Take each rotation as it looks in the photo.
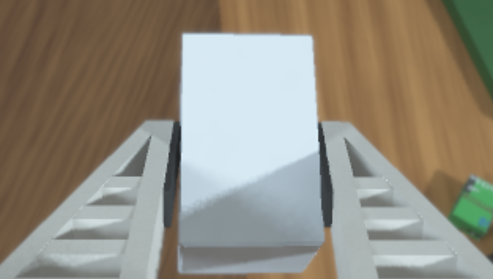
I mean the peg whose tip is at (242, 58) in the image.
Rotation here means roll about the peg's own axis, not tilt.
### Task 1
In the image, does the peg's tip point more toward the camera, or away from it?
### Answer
away
